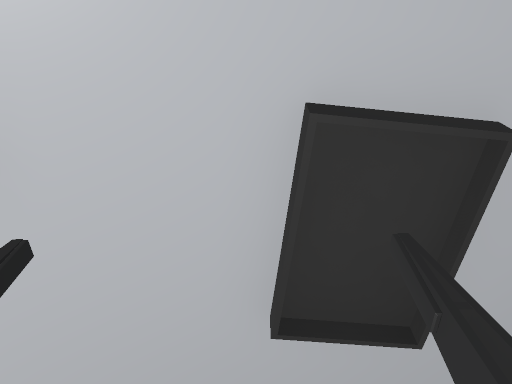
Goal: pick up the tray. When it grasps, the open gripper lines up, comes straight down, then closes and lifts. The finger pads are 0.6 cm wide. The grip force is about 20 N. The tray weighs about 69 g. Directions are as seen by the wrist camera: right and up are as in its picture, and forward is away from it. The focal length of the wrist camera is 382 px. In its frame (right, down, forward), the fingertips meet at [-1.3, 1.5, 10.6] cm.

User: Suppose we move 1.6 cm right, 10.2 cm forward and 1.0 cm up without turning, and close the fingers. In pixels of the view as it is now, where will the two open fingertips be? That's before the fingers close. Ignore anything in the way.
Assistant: [171, 202] and [354, 199]

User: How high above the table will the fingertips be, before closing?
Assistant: 1.1 cm

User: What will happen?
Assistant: It's held firmly, and lifts cleanly.

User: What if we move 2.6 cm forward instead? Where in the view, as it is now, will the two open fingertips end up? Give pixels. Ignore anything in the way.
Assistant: [75, 236] and [364, 232]

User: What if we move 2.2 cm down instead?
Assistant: [31, 325] and [390, 320]

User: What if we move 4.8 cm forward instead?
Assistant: [101, 230] and [348, 226]

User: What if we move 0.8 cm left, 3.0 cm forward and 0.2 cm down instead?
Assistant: [58, 240] and [337, 235]

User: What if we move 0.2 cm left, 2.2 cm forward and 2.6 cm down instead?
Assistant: [63, 313] and [359, 309]

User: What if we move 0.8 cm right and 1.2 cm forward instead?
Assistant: [78, 242] and [401, 236]

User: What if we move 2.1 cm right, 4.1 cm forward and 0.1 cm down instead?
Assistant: [149, 233] and [408, 229]
